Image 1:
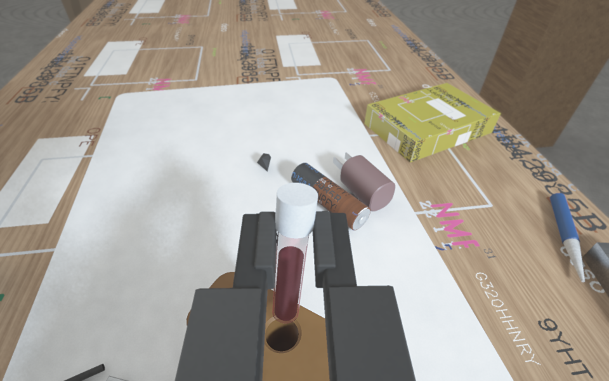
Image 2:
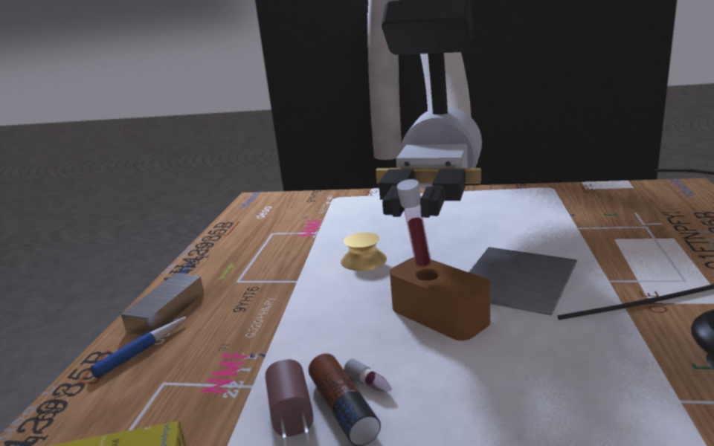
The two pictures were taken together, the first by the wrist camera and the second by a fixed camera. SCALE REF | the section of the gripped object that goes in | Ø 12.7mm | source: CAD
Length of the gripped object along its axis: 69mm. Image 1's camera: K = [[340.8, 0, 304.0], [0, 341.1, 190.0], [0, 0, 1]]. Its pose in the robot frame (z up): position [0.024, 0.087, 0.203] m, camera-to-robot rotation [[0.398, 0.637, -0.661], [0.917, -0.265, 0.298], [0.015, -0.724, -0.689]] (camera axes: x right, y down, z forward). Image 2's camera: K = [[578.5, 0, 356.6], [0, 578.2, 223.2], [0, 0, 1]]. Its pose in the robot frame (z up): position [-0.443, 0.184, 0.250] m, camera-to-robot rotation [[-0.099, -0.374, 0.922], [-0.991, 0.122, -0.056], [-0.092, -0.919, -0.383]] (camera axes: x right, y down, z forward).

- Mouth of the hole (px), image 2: (427, 274)
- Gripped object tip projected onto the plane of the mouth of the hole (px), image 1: (285, 324)
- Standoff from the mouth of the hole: 12.0 mm
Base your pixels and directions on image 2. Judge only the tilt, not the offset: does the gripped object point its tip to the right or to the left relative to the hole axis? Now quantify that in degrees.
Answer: 7 deg right
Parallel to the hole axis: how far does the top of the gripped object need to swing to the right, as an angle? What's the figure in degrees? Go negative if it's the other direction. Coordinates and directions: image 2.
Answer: 7
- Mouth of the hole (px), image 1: (281, 332)
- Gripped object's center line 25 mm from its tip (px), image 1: (289, 277)
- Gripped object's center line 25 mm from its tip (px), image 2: (418, 236)
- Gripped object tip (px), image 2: (423, 263)
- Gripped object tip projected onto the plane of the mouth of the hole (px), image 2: (424, 277)
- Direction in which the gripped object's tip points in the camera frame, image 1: [-0.09, 0.83, 0.55]
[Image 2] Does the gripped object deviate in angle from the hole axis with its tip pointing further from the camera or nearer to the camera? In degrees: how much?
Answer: 9 deg further
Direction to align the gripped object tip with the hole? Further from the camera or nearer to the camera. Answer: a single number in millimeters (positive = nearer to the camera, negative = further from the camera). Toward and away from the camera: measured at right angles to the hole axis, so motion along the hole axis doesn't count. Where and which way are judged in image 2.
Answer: -3.8
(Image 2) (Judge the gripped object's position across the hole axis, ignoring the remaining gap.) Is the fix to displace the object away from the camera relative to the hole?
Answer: Yes
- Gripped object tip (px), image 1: (285, 313)
